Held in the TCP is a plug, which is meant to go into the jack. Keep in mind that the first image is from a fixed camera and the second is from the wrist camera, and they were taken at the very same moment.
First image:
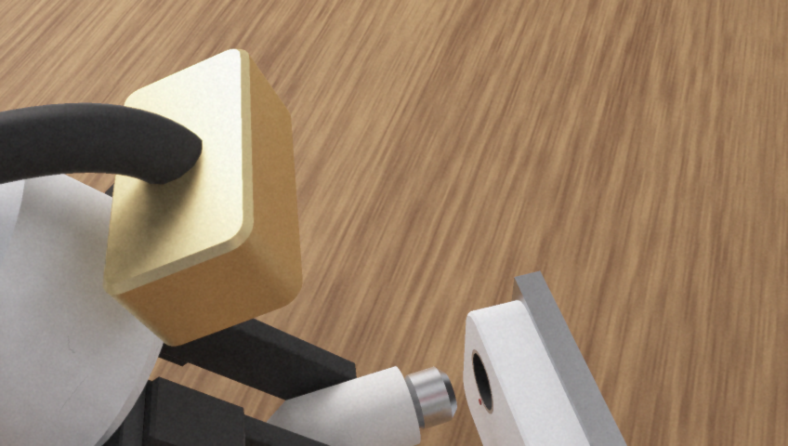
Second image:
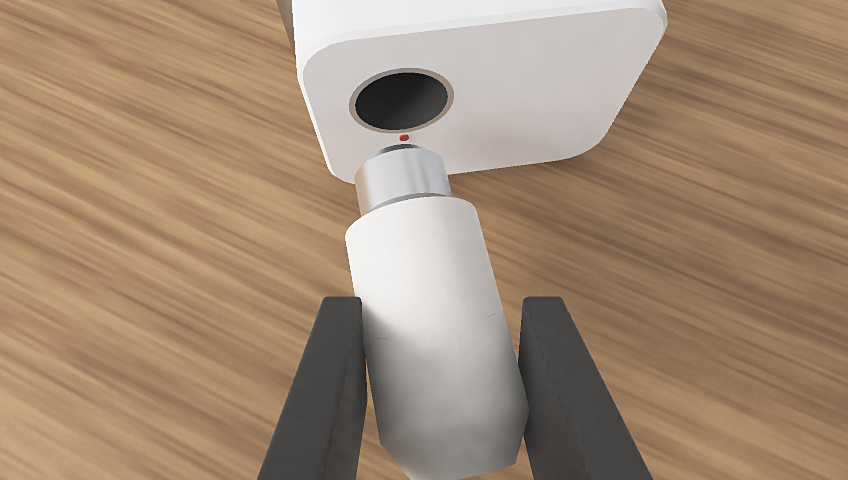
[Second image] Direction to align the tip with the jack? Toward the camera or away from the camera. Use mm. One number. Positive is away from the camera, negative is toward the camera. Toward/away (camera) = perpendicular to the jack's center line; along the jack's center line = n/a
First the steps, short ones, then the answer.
The second image: tip at (397,161), jack at (401,103)
The first image: tip at (449,391), jack at (482,381)
Let g be the gap along the axis, d the offset away from the second image's camera, and s the offset to the right in the second image
s ≈ -2.5 mm
In the second image it looks 10.5 mm out along the axis: 0.81 g + 0.58 d + 0.01 s = 10.5
In the first image it looks 0.4 mm across the axis (down is positive): 0.54 d + 0.84 s = 0.4
Solving: g = 9.7 mm, d = 4.6 mm
So: -4.6

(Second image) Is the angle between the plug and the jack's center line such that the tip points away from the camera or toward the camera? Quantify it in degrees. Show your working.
If it were straight, the plug would be seen about 60° from end-on
It's seen about 61° from end-on
Its tail end leans 61 - 60 = 1° away from the camera, so its tip points toward the camera
So: toward, 1°

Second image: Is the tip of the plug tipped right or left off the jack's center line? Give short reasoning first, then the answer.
Tip at (397,161)
50 mm back along its center line: (457,434)
If it were straight, that would be at (437,438)
The difference has a component of 19.9 px right
At about 6.36 px/mm, that's 19.9 / 6.36 = 3.1 mm
Its tail end leans asin(3.1 / 50) = 4° that way, so its tip points left
So: left
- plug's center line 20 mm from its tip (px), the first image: (388,410)
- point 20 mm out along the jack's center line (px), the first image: (419,397)
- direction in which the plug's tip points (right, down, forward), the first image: [0.94, -0.26, 0.20]
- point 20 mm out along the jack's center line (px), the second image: (416,197)
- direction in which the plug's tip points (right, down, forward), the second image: [-0.21, -0.91, 0.35]
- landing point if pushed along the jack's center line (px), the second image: (390,119)
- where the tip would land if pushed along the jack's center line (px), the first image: (479,383)

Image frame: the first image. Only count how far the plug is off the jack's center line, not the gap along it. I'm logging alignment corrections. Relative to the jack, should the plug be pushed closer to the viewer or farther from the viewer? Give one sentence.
It should be pushed closer to the viewer.

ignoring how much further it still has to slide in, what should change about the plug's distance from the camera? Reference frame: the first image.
make it closer

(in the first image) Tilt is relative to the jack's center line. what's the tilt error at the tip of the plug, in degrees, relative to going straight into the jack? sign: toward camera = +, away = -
-2°

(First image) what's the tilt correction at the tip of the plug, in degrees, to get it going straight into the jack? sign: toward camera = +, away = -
+2°
